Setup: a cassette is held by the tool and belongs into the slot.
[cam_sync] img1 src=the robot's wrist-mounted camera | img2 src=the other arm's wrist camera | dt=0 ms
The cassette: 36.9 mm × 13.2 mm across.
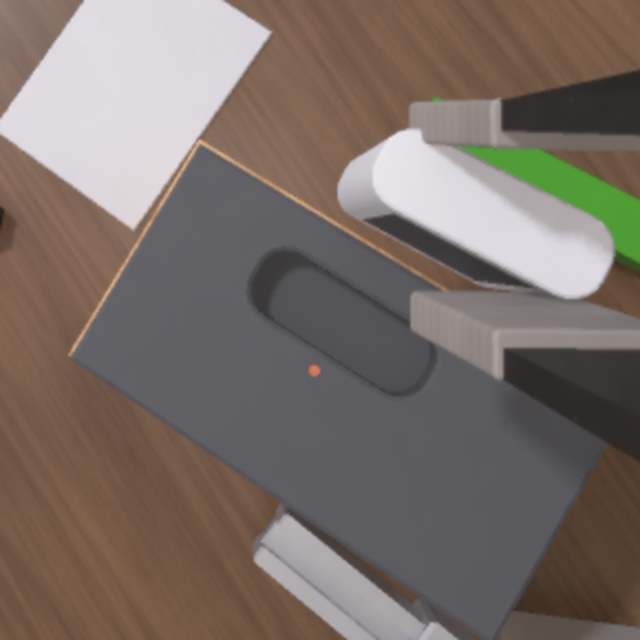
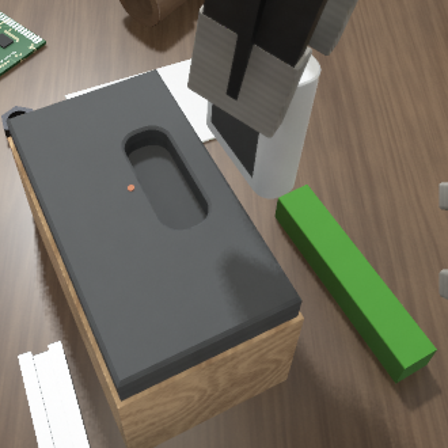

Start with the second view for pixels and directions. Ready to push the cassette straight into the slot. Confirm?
No. Turn the cassette 3° clockwise, as seen from its rear end. Shift the cassette 24.8 mm to the left and 8.7 mm nearer to the camera. Then guide it straight in.
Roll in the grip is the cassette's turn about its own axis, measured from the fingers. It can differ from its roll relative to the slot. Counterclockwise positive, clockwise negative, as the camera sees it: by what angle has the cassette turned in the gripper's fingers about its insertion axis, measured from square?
-28°
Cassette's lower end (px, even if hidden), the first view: (428, 220)
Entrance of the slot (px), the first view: (342, 322)
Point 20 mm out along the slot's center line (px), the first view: (354, 331)
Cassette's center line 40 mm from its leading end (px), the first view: (479, 213)
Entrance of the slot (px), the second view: (165, 175)
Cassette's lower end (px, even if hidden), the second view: (248, 151)
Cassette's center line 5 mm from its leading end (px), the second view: (250, 140)
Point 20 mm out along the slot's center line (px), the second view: (162, 132)
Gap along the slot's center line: 1.4 mm
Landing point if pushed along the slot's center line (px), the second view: (248, 154)
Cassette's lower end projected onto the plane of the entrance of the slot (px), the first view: (427, 220)
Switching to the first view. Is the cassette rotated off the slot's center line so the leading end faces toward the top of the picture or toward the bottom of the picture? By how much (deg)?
0°
